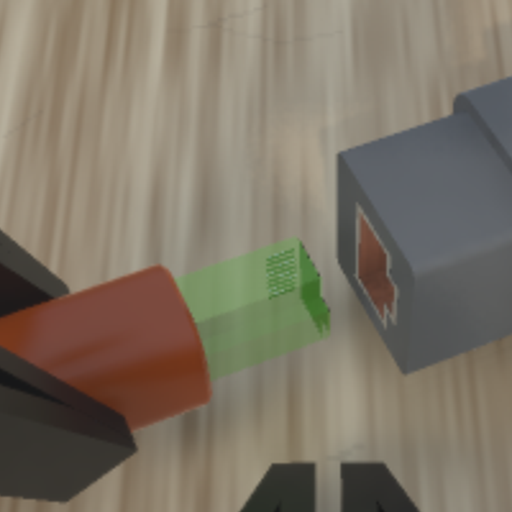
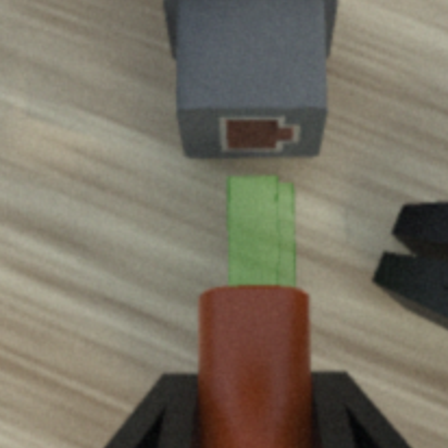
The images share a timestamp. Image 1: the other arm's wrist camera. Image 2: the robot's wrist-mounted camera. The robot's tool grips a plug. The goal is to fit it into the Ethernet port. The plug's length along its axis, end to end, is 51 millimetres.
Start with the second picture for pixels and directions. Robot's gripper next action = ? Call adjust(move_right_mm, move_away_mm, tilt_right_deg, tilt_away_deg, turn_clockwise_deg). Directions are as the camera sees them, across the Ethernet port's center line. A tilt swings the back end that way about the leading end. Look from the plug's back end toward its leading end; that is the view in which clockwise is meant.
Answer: adjust(0.0, 0.1, 0, 0, 0)
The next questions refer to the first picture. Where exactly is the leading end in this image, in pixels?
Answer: (310, 288)
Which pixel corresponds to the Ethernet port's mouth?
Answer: (372, 266)
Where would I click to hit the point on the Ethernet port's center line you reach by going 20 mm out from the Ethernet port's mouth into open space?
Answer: (211, 324)
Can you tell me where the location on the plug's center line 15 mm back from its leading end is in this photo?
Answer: (187, 332)
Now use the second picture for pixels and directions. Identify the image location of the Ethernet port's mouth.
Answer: (251, 134)
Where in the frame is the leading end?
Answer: (252, 187)
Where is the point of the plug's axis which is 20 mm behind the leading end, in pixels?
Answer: (254, 333)
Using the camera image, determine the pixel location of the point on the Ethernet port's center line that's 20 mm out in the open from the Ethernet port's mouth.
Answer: (253, 275)
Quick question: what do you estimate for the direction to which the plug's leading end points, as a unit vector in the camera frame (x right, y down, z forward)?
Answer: [-0.01, -0.98, 0.18]
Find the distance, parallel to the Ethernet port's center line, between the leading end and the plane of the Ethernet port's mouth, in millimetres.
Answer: 8 mm
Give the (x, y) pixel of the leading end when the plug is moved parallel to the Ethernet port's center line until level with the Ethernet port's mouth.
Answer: (252, 134)
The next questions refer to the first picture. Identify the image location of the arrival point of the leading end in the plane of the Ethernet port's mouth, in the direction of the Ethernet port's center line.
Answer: (372, 266)
